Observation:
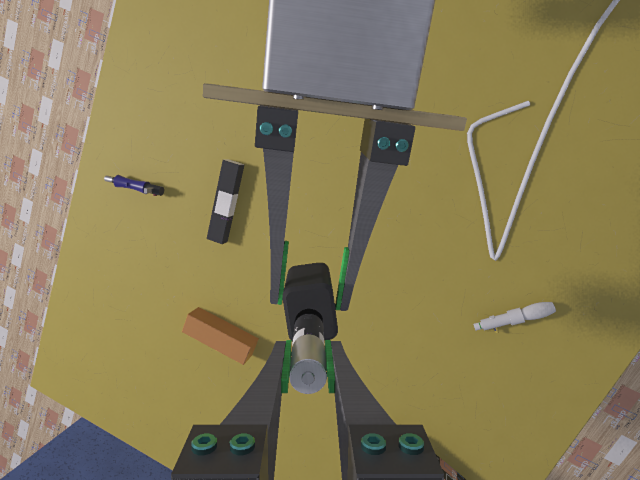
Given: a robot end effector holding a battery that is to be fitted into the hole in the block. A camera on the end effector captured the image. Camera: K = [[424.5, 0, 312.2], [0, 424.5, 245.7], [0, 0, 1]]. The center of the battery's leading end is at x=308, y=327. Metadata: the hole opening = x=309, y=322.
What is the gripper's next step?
It's lined up and straight, so slide it straight in.
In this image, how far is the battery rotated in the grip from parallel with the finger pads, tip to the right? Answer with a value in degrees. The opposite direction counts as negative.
0.3
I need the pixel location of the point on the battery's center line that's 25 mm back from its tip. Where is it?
x=308, y=348
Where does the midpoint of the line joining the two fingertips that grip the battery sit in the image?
x=308, y=345
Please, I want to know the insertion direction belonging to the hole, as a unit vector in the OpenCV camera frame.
[0.00, -0.19, 0.98]
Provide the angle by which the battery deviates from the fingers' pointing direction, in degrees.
0.3
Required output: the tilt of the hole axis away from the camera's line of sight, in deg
21.0
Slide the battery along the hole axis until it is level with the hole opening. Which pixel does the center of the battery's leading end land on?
x=308, y=322
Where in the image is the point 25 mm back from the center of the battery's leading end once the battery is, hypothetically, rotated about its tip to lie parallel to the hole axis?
x=308, y=348
